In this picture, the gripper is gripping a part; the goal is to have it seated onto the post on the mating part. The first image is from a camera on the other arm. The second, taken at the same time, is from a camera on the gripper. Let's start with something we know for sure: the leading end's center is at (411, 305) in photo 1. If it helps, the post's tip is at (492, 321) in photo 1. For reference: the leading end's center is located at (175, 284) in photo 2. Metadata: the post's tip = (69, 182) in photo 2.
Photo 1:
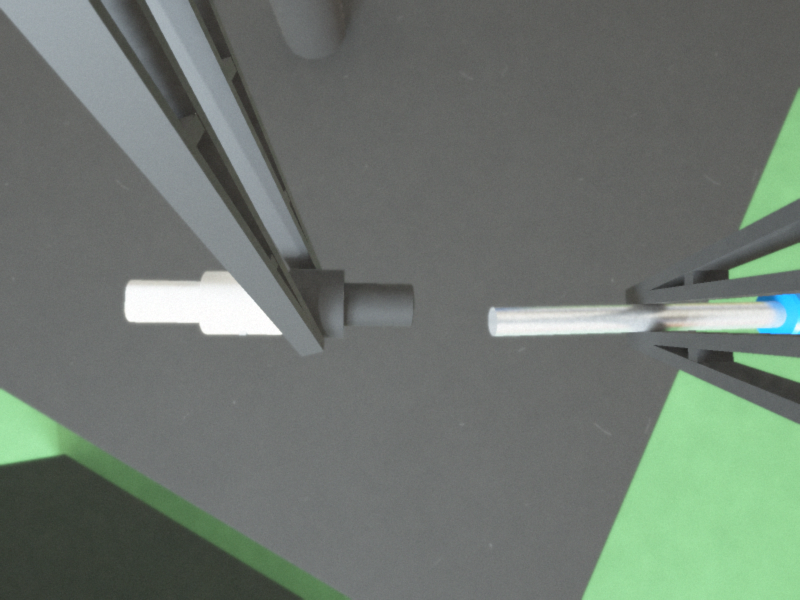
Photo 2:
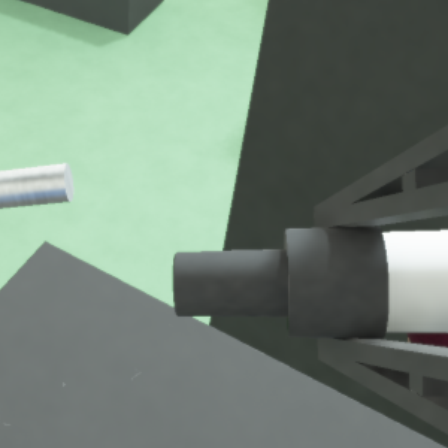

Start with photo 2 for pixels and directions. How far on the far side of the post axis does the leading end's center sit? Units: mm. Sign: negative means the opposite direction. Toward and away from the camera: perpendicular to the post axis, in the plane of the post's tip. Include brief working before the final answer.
Photo 2: leading end at (175, 284), post at (69, 182)
Photo 1: leading end at (411, 305), post at (492, 321)
Let g be the gap along the axis, d the offset away from photo 2's camera, and s the offset downward in photo 2
s ≈ 17.1 mm
In photo 2 it looks 15.1 mm out along the axis: 0.98 g + 0.22 d - 0.02 s = 15.1
In photo 1 it looks -4.4 mm across the axis (down is positive): 0.76 d - 0.65 s = -4.4
Solving: g = 13.8 mm, d = 8.8 mm
So: +8.8

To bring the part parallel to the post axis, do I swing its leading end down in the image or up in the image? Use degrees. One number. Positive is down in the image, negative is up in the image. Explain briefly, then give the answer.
Leading end at (175, 284)
30 mm back along its center line: (391, 282)
If it were straight, that would be at (390, 272)
The difference has a component of 10.1 px down in the image
At about 6.96 px/mm, that's 10.1 / 6.96 = 1.5 mm
Its back end leans asin(1.5 / 30) = 3° that way, so its leading end points up in the image
So: +3

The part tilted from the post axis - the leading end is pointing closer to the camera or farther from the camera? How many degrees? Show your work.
If it were straight, the part would be seen about 84° from end-on
It's seen about 84° from end-on
Its back end leans 84 - 84 = 0°
So: 0°

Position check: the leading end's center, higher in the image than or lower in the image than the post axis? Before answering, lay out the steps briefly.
Leading end at (175, 284), post at (69, 182)
Gap along the axis ≈ 13.8 mm
Pushed straight on, it lands at (89, 288)
Its miss has a component of 107.4 px down in the image
Scale that way ≈ 6.29 px/mm
Offset = 107.4 / 6.29 = 17.1 mm
So: lower
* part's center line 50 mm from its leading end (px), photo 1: (195, 302)
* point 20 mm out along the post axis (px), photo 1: (396, 324)
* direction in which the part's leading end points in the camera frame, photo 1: [0.99, 0.02, 0.10]
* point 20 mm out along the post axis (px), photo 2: (205, 167)
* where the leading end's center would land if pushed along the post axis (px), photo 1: (467, 303)

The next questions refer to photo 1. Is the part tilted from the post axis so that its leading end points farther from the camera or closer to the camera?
closer

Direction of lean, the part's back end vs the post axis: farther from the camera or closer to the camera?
farther
